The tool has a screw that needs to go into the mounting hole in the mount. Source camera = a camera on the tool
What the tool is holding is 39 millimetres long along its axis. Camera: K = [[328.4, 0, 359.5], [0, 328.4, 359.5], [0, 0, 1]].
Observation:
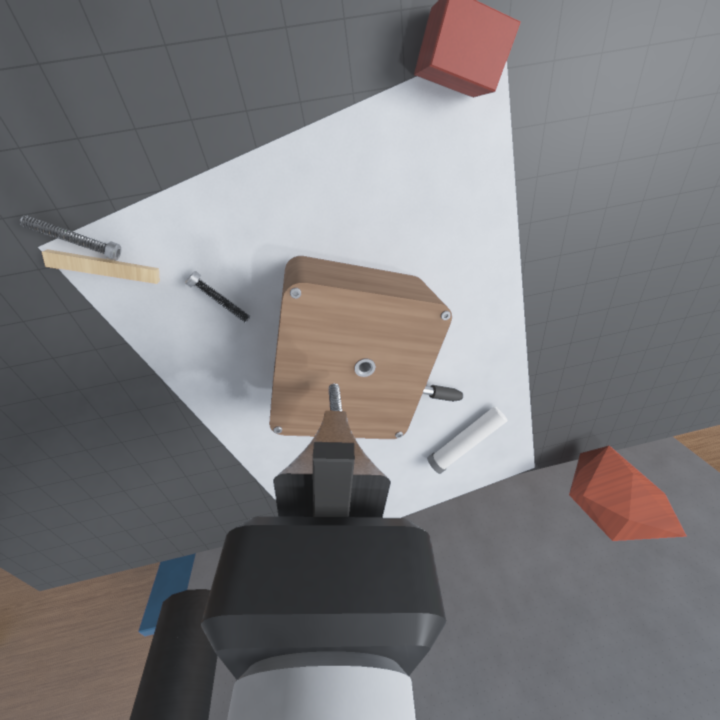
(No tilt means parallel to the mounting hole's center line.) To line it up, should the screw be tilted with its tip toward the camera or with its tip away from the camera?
Tilt it 4° with its tip away from the camera.
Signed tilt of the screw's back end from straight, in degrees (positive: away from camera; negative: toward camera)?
+4°
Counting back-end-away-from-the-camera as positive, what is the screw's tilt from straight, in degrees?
4 degrees
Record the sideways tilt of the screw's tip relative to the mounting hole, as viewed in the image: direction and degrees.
Right, 3°
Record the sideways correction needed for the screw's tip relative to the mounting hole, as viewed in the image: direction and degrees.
Left, 3°
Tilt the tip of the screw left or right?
Left
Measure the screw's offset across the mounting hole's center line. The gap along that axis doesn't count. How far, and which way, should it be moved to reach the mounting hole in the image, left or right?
19.2 mm right
